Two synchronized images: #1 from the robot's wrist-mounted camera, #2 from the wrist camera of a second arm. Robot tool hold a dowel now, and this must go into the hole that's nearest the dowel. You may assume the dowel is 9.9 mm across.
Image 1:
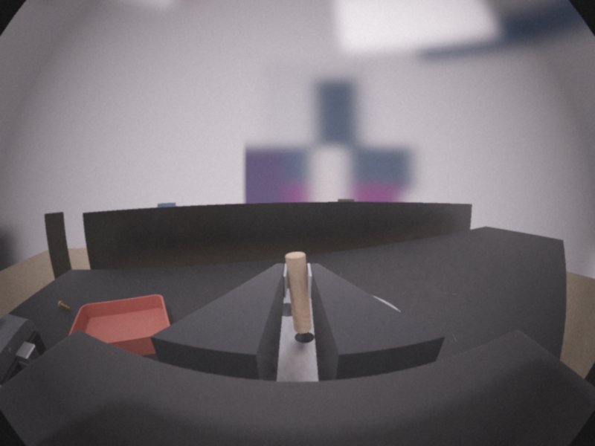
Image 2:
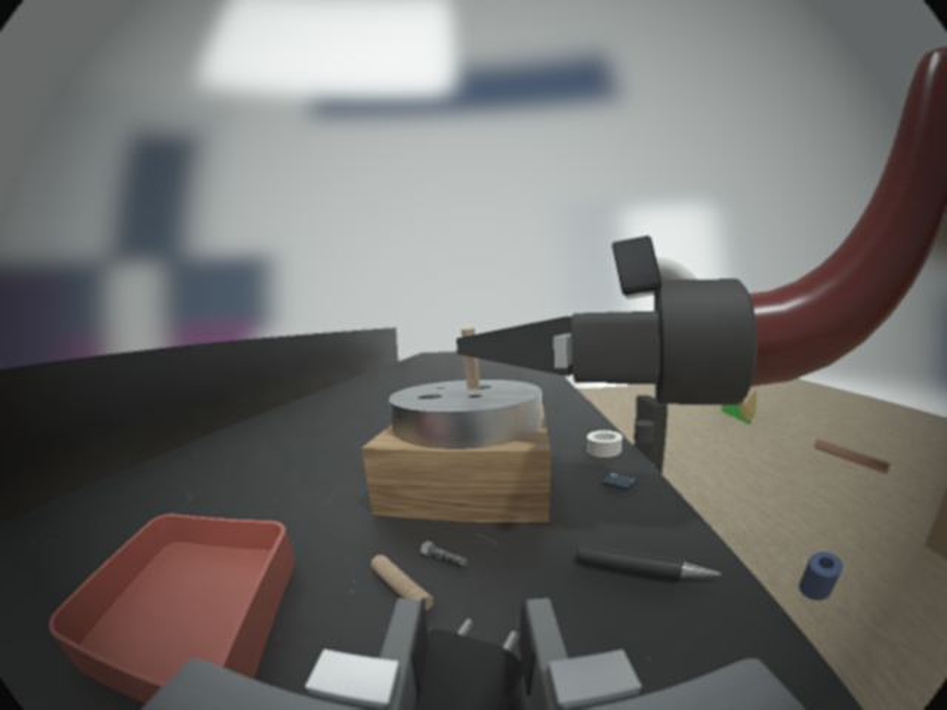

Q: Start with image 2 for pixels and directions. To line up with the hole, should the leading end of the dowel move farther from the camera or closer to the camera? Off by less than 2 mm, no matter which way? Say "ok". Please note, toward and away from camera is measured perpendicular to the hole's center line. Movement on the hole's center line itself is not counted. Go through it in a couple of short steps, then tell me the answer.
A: Image 2: tip at (473, 388), hole at (474, 396)
Image 1: tip at (302, 328), hole at (304, 337)
Let g be the gap along the axis, d the offset away from image 2's camera, and s the offset to the right in image 2
s ≈ -0.6 mm
In image 2 it looks 5.7 mm out along the axis: 0.98 g + 0.2 d = 5.7
In image 1 it looks -1.0 mm across the axis (right is positive): 0.87 d + 0.5 s = -1.0
Solving: g = 6.0 mm, d = -0.8 mm
Final answer: ok
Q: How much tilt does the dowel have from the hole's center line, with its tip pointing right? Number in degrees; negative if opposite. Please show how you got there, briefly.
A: Tip at (473, 388)
30 mm back along its center line: (469, 347)
If it were straight, that would be at (471, 347)
The difference has a component of 2.0 px left
At about 1.41 px/mm, that's 2.0 / 1.41 = 1.4 mm
Its tail end leans asin(1.4 / 30) = 3° that way, so its tip points right
Final answer: 3
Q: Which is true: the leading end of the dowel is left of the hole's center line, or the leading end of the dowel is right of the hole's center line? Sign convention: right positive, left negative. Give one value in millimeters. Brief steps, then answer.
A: Tip at (473, 388), hole at (474, 396)
Gap along the axis ≈ 6.0 mm
Pushed straight in, it lands at (474, 396)
Its miss has a component of 0.9 px left
Scale that way ≈ 1.37 px/mm
Offset = 0.9 / 1.37 = 0.7 mm
Final answer: -0.7
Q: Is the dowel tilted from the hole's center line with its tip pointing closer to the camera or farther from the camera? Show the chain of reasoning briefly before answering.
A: If it were straight, the dowel would be seen about 79° from end-on
It's seen about 75° from end-on
Its tail end leans 79 - 75 = 4° closer to the camera, so its tip points farther from the camera
Final answer: Farther
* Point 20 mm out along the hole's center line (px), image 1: (305, 307)
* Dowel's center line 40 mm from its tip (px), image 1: (295, 261)
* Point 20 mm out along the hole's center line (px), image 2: (473, 368)
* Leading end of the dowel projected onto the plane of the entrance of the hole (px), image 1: (302, 336)
